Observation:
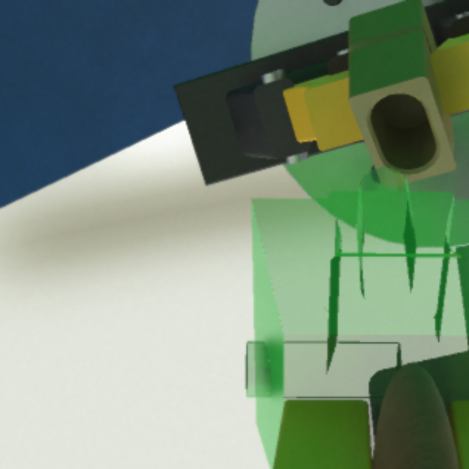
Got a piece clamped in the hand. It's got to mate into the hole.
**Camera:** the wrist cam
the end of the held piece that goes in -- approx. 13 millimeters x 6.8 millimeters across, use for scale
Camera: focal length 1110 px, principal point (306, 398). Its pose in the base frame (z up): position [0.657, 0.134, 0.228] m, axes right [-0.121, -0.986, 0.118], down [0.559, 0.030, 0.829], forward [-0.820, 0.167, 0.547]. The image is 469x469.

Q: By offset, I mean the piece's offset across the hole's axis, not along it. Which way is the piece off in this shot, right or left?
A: It's off to the left.
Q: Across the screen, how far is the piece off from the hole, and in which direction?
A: 3.7 mm to the left
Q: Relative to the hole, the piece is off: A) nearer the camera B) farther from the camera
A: A
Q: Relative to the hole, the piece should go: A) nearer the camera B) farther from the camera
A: B
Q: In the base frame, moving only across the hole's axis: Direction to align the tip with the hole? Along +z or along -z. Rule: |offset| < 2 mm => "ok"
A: +z
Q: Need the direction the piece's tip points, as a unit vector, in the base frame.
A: [-0.98, 0.11, -0.15]
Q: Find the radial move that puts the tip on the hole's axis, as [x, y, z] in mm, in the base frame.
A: [-2.1, -3.3, 6.3]
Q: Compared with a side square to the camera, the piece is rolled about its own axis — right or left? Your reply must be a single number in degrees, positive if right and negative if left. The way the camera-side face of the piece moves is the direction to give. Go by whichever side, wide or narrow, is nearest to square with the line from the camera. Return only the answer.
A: 9
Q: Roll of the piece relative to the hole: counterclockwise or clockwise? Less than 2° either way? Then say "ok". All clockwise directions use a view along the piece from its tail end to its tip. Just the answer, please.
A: Clockwise
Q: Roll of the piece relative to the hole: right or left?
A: Right
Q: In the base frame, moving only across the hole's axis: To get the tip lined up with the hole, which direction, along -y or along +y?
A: -y
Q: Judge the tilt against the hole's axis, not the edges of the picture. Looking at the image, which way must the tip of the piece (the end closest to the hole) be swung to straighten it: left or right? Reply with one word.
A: right
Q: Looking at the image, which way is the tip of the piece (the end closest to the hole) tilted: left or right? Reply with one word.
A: left
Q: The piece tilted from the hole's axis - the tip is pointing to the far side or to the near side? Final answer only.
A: Far side
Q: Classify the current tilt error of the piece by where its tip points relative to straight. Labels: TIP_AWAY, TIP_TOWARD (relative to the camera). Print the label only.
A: TIP_AWAY
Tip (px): (381, 206)
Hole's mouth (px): (403, 134)
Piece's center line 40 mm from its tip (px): (402, 401)
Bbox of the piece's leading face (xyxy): [357, 167, 406, 243]
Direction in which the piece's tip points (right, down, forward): [-0.01, -0.67, 0.74]
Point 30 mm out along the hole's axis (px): (410, 267)
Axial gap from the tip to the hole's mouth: 24.3 mm
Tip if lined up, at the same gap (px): (409, 239)
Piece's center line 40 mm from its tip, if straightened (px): (388, 433)
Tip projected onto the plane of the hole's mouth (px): (378, 101)
